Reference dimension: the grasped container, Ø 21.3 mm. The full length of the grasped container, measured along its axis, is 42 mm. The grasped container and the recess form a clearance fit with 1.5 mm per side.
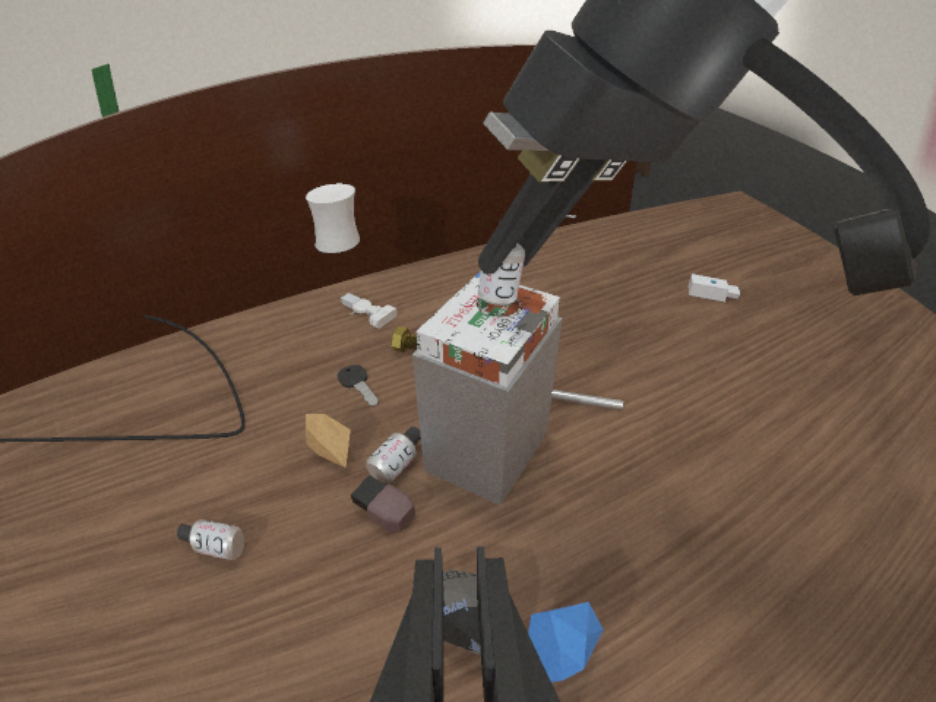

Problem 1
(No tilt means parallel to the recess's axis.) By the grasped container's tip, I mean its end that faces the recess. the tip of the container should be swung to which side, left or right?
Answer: right

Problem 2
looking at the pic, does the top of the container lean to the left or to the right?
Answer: right

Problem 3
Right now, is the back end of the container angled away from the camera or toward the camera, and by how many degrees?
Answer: Away from the camera, 10 degrees
